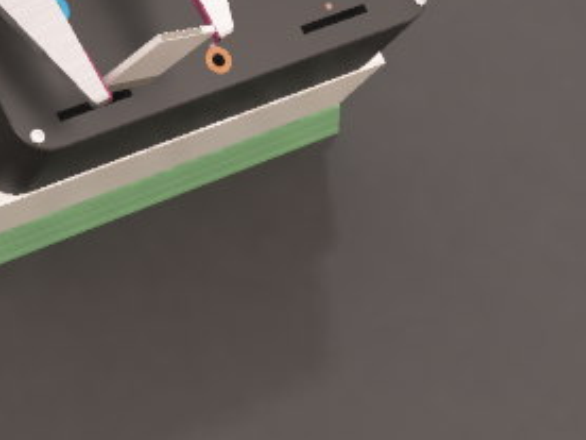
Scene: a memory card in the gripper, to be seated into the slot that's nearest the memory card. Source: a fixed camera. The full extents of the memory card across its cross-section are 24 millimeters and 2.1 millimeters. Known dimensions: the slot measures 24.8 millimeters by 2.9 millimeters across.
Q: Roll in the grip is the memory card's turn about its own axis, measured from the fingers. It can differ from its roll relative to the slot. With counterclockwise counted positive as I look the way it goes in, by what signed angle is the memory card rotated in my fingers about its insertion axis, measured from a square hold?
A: -5°

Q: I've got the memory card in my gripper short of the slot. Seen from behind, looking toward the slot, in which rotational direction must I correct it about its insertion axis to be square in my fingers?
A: Counter-clockwise

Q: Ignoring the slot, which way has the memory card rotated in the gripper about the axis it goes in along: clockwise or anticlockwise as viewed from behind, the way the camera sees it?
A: clockwise

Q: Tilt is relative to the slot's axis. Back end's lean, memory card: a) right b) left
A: a

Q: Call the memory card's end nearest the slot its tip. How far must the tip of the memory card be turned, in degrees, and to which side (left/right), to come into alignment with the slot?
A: 19 degrees, right

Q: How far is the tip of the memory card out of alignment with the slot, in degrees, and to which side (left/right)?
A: 19 degrees, left

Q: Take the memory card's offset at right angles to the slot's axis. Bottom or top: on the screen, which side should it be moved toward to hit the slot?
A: bottom

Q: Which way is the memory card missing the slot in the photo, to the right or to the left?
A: It's missing it to the right.

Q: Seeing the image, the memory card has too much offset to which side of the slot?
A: The right

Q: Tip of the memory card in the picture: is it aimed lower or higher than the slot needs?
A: lower

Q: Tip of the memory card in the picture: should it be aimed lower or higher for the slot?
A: higher

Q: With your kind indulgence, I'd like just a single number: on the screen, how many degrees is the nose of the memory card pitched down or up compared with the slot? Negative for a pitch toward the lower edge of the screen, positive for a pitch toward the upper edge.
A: -10°
